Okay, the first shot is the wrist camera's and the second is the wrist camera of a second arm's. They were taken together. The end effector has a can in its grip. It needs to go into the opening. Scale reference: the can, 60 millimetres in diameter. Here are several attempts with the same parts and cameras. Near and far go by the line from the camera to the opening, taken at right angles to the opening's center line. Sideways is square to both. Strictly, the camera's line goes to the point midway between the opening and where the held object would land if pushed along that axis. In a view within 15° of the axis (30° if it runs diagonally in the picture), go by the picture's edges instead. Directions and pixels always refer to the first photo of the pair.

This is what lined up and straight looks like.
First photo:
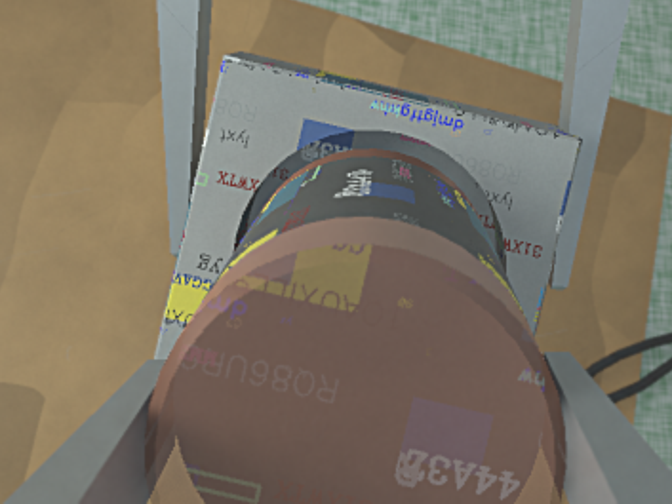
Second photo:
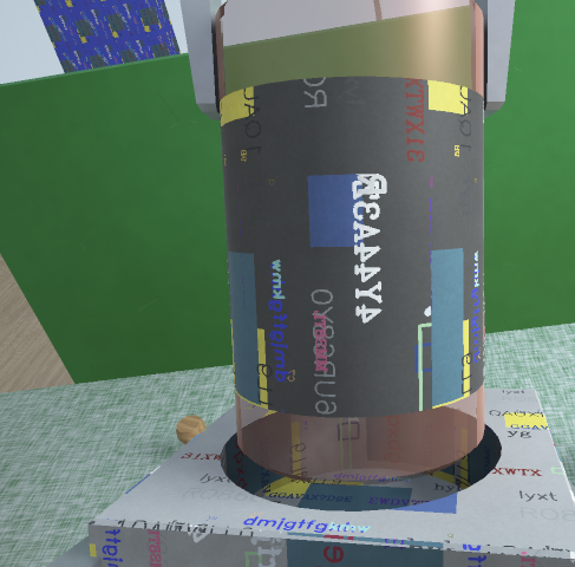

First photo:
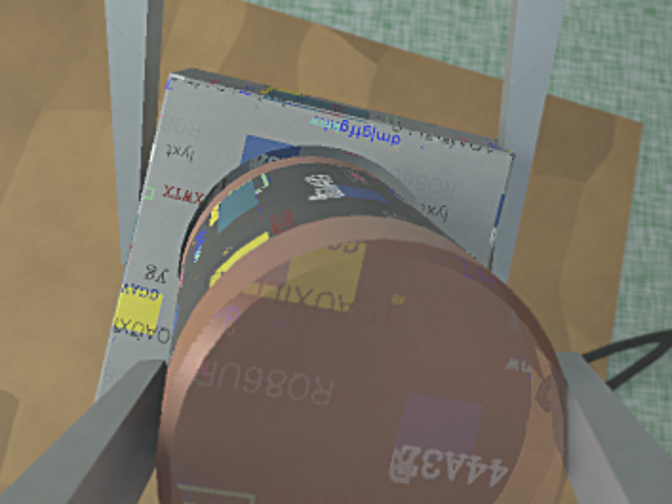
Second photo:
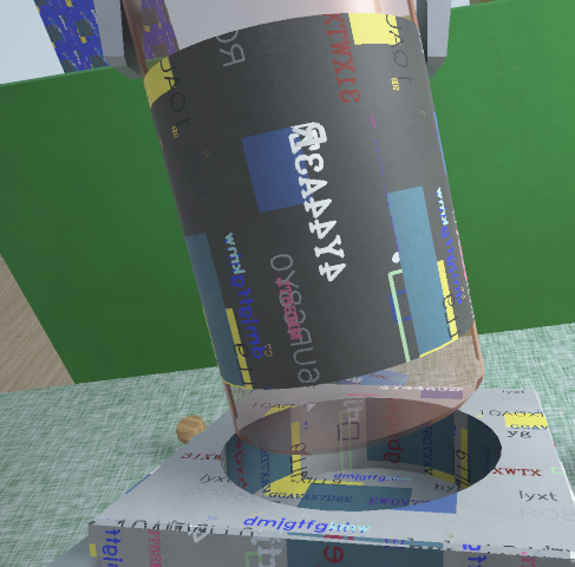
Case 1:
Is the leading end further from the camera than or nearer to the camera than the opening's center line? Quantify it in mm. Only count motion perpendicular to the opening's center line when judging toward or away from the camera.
3.1 mm nearer

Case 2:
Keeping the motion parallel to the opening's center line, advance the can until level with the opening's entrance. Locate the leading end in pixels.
(309, 264)

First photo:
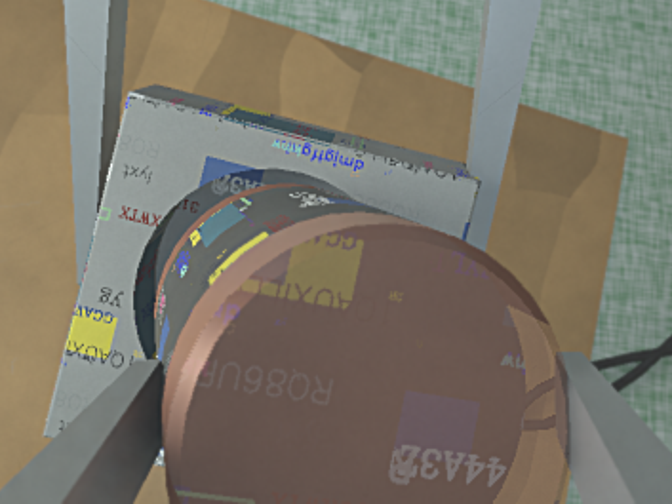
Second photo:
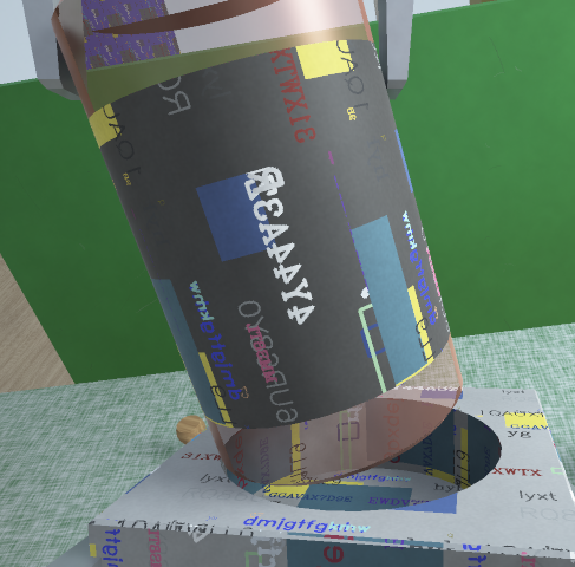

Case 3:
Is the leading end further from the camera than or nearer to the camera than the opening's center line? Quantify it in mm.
2.9 mm nearer

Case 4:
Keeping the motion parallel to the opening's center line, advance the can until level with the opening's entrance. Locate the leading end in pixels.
(285, 297)
